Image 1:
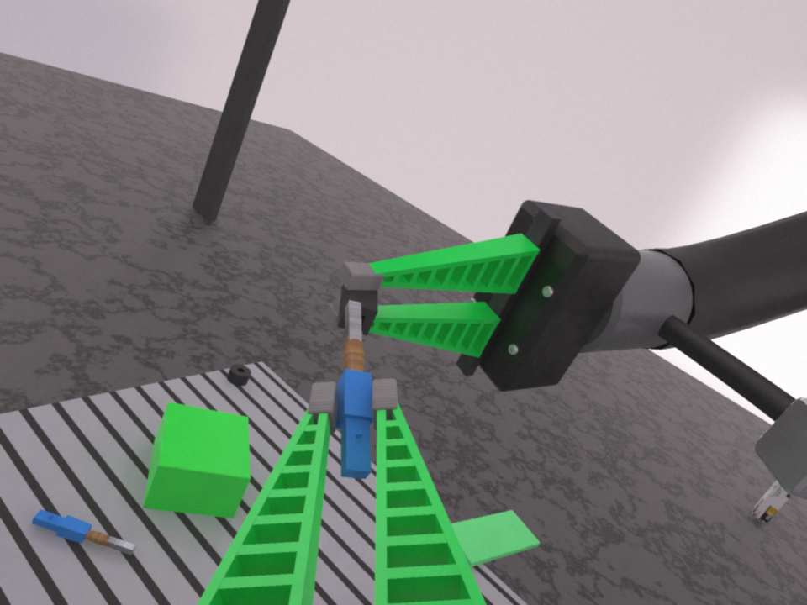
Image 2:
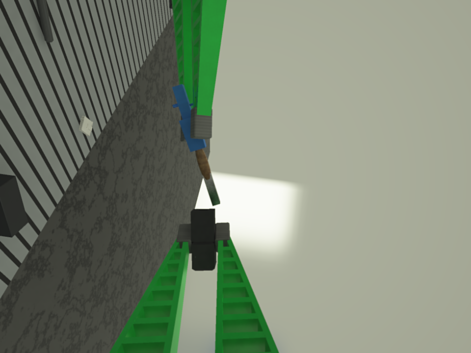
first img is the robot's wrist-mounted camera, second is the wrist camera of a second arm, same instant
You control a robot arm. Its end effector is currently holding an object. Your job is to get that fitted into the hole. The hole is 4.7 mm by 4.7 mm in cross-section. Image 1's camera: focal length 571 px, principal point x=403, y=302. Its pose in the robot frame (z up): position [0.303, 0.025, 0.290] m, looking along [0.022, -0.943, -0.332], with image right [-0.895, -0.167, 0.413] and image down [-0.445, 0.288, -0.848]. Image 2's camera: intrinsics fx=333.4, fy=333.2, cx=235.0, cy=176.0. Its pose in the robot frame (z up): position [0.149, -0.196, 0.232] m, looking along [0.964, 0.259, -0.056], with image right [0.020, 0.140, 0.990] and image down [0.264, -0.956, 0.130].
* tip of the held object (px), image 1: x=352, y=305
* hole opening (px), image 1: x=357, y=319
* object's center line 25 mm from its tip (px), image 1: x=353, y=362
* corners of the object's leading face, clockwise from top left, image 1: x=348, y=299, x=360, y=302, x=356, y=310, x=344, y=307
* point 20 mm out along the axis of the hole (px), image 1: x=356, y=351
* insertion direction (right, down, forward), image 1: [-0.04, -0.53, 0.85]
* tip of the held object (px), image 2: x=216, y=204
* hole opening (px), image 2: x=203, y=209
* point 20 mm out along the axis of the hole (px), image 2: x=202, y=171
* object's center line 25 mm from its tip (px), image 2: x=202, y=159
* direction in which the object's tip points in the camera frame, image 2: [0.29, 0.94, 0.17]
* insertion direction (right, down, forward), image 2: [0.02, 1.00, 0.03]
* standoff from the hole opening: 2 mm
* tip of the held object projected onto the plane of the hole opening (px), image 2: x=216, y=208
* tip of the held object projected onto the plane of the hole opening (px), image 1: x=353, y=301

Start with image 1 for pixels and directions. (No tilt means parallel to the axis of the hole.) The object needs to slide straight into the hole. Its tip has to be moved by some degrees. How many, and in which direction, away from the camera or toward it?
18 degrees, away from the camera.

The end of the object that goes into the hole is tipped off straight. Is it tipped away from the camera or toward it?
toward

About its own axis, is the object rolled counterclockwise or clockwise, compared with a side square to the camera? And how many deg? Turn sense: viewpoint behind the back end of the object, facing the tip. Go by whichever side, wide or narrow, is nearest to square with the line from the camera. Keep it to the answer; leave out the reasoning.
clockwise, 20°

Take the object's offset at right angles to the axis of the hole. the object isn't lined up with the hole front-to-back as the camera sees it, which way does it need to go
back, away from the camera

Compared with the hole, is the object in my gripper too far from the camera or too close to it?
It's too close to the camera.

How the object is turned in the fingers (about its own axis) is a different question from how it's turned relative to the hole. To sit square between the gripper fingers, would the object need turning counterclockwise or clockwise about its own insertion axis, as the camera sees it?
Counterclockwise

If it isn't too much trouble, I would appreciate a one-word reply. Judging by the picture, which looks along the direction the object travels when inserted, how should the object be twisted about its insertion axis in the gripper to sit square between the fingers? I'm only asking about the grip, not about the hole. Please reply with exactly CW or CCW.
CCW

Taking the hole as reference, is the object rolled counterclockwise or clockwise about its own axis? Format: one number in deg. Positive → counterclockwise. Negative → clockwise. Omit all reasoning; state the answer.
+1
